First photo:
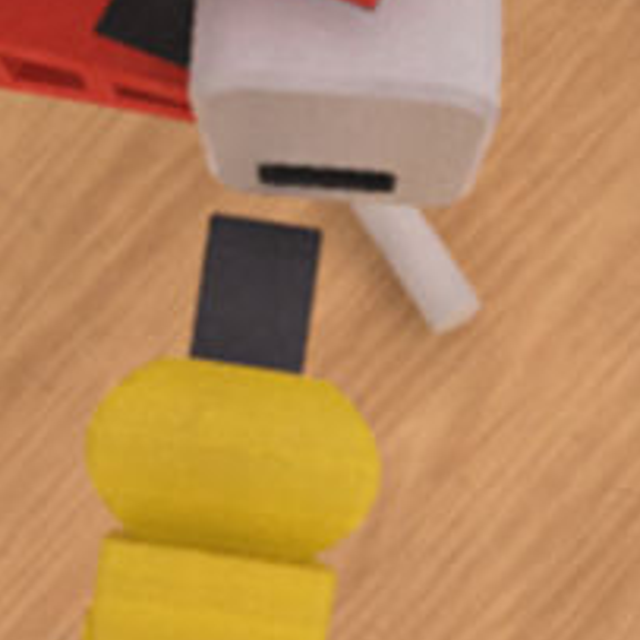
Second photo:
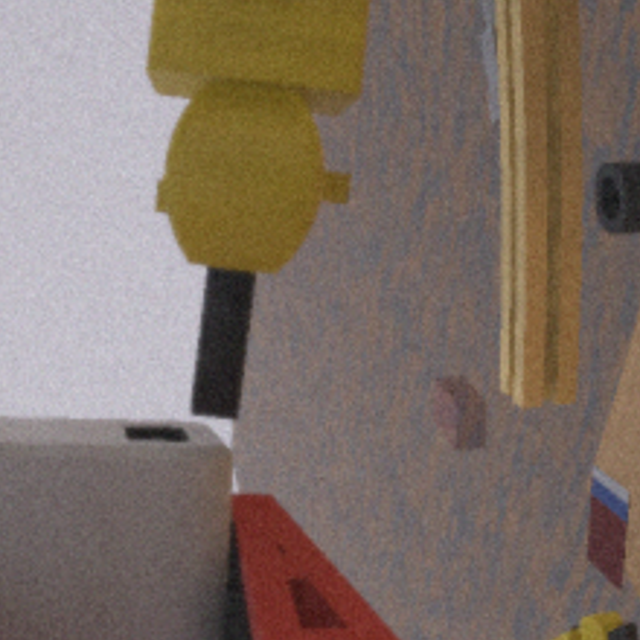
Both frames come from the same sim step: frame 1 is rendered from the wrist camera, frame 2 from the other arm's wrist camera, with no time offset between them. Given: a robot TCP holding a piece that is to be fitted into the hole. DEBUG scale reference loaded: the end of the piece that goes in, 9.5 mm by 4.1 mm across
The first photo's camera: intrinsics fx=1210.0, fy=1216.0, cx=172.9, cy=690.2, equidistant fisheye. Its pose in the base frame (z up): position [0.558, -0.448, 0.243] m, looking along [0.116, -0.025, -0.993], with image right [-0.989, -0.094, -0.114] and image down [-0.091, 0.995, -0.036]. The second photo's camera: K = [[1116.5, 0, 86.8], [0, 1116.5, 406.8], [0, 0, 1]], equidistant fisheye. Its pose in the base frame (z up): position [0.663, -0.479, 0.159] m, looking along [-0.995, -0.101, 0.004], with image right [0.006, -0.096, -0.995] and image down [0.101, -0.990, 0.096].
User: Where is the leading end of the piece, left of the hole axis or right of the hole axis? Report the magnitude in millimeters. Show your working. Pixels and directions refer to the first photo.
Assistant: Tip at [266, 224], hole at [326, 178]
Gap along the axis ≈ 2.9 mm
Pushed straight in, it lands at [268, 192]
Its miss has a component of 57.1 px left
Scale that way ≈ 12.2 px/mm
Offset = 57.1 / 12.2 = 4.7 mm
Answer: Left, 4.7 mm
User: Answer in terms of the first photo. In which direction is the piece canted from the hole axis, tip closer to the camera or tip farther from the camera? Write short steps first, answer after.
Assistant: If it were straight, the piece would be seen about 73° from end-on
It's seen about 78° from end-on
Its back end leans 78 - 73 = 5° farther from the camera, so its tip points closer to the camera
Answer: Closer
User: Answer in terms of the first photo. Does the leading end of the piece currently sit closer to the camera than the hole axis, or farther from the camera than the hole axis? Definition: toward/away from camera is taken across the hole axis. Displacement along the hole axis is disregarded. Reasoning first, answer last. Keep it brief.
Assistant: The first photo: tip at [266, 224], hole at [326, 178]
The second photo: tip at [213, 408], hole at [156, 433]
Let g be the gap along the axis, d the offset away from the first photo's camera, and s the offset to the right in the first photo
s ≈ -4.7 mm
In the first photo it looks 4.3 mm out along the axis: 0.94 g + 0.33 d + 0.01 s = 4.3
In the second photo it looks 5.0 mm across the axis (right is positive): 1.0 d - 0.02 s = 5.0
Solving: g = 2.9 mm, d = 4.9 mm
Answer: Farther
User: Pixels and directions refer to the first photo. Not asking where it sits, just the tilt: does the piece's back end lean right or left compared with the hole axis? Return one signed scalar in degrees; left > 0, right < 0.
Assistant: 4
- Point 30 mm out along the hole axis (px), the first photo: [300, 548]
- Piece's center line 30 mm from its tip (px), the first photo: [214, 576]
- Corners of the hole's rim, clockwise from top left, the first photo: [263, 164], [390, 174], [387, 192], [265, 183]
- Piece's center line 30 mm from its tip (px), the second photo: [253, 67]
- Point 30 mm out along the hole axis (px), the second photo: [164, 108]
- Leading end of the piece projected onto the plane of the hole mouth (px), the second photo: [212, 441]
